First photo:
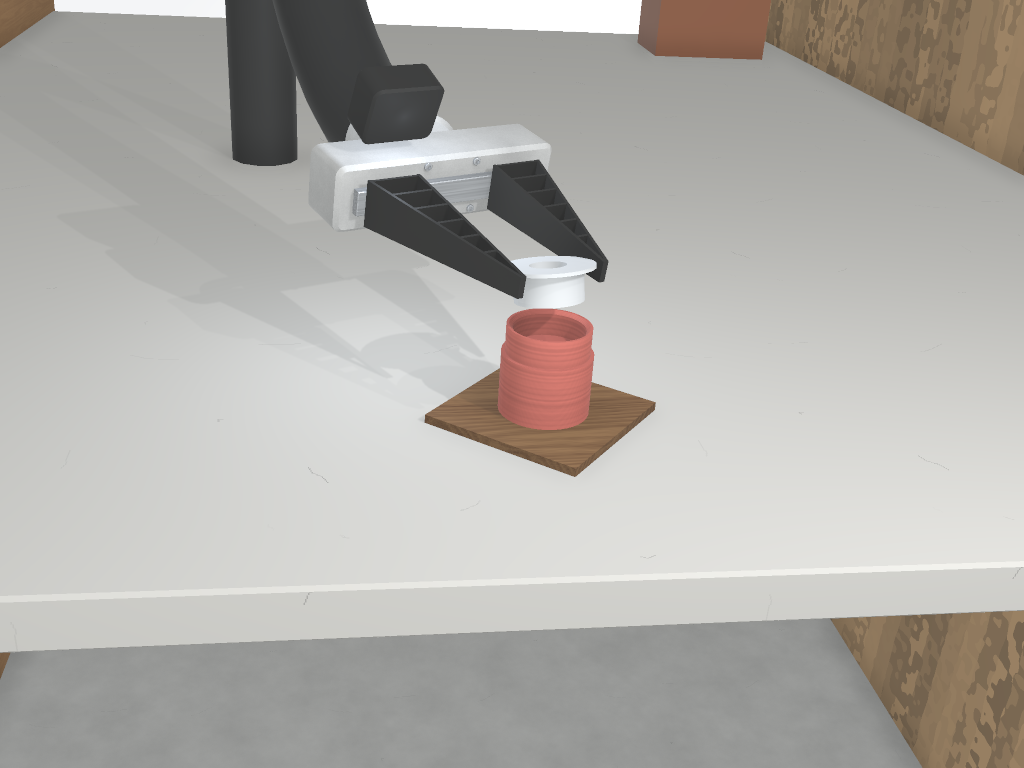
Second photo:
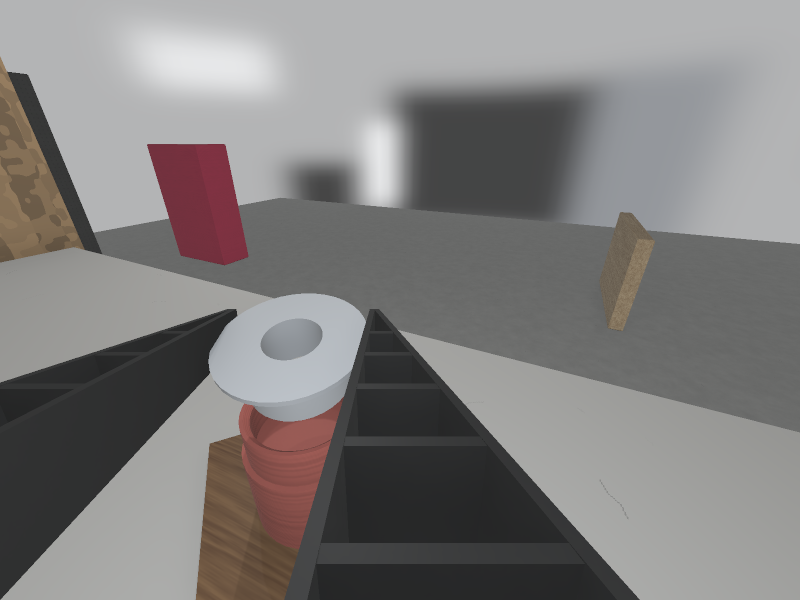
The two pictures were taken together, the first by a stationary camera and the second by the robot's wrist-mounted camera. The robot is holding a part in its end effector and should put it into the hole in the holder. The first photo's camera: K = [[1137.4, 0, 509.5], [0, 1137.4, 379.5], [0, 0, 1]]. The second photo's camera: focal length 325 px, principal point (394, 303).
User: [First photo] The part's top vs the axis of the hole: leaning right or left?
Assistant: left

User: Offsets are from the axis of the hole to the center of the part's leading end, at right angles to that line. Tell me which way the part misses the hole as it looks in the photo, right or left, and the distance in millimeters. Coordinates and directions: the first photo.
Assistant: Left, 1.4 millimeters

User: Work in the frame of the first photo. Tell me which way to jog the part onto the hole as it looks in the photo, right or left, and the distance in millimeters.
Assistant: Right, 1.4 millimeters

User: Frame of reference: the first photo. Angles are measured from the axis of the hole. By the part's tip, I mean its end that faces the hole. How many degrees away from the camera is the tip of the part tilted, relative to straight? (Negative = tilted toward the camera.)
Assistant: -9.0°

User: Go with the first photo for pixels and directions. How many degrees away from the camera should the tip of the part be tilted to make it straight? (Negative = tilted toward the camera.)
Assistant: 9.0°
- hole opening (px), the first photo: (549, 324)
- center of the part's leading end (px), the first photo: (549, 300)
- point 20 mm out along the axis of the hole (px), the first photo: (552, 291)
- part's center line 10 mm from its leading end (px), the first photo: (548, 282)
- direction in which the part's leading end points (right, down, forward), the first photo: [0.05, 0.96, 0.28]
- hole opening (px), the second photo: (303, 404)
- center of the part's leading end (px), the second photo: (302, 375)
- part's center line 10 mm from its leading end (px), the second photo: (297, 357)
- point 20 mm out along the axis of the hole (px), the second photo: (297, 363)
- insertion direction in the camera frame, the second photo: [0.00, 0.90, 0.44]
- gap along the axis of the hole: 14.7 mm
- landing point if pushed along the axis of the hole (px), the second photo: (306, 404)
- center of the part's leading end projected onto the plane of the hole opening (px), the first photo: (547, 325)
